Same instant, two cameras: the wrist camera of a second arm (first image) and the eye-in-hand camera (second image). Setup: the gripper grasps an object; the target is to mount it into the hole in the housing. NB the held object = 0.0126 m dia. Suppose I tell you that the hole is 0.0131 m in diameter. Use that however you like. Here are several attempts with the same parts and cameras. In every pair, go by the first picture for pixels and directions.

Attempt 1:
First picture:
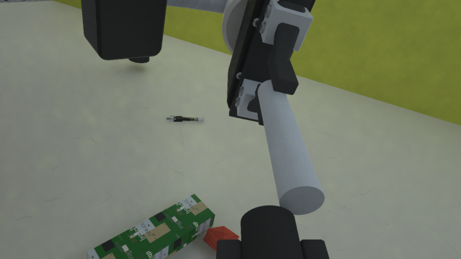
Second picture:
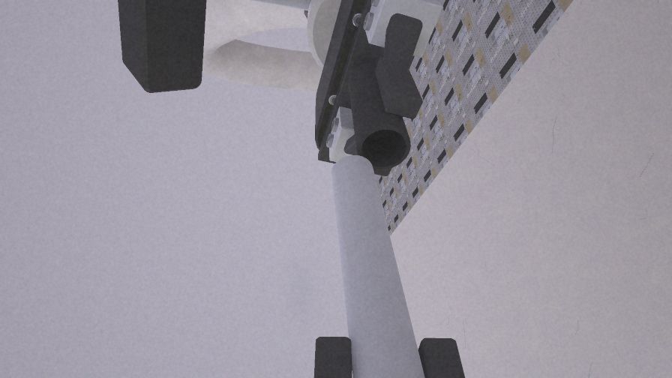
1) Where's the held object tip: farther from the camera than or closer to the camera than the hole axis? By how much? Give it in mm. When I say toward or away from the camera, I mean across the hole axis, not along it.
Closer, 4.5 mm
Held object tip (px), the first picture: (301, 201)

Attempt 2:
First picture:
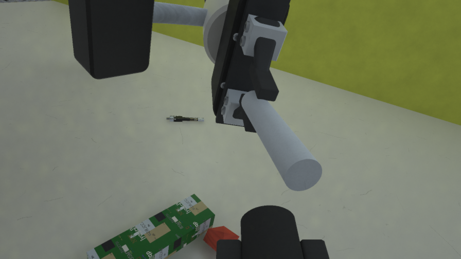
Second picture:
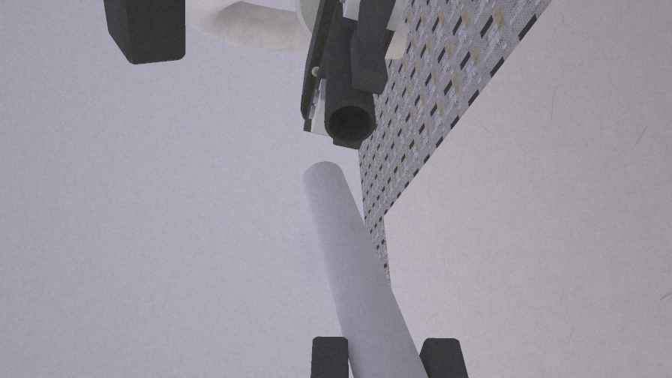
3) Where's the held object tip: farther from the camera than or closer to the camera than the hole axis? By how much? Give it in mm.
Closer, 1.8 mm
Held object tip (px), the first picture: (303, 175)
